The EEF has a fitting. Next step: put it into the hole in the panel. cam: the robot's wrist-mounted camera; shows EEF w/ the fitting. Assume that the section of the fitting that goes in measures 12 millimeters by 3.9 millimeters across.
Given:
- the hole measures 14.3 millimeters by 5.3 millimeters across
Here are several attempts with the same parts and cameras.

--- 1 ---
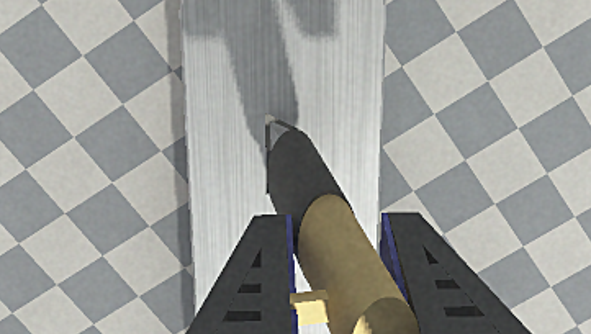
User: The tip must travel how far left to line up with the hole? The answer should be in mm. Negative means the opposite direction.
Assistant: 0.0
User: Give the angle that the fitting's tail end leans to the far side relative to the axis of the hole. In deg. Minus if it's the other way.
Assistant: -1.2
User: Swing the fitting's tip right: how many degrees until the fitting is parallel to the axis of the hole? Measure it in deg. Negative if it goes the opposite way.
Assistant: 10.4
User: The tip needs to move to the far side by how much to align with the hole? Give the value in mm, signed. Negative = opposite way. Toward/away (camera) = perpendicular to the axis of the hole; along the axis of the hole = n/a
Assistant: 0.2
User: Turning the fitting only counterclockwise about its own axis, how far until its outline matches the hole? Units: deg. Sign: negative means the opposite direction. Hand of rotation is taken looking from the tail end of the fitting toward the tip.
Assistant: 0.0
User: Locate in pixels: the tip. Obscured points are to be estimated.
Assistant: (282, 154)
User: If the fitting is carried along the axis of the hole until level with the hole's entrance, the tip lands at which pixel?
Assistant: (282, 152)

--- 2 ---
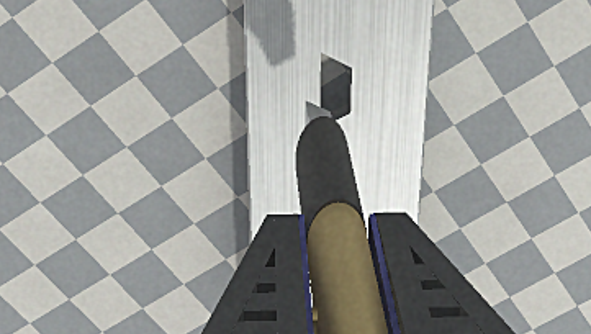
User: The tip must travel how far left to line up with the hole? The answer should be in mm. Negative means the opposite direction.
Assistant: -4.0
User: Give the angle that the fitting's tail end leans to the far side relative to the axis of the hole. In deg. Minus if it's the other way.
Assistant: 2.2
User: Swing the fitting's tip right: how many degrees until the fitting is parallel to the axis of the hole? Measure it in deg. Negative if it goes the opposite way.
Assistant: 0.6
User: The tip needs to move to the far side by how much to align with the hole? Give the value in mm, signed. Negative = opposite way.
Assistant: -0.1
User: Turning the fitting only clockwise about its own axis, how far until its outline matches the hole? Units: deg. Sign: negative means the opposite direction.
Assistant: 0.0
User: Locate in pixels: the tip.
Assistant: (317, 132)
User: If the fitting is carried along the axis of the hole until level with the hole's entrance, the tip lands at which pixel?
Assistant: (312, 95)
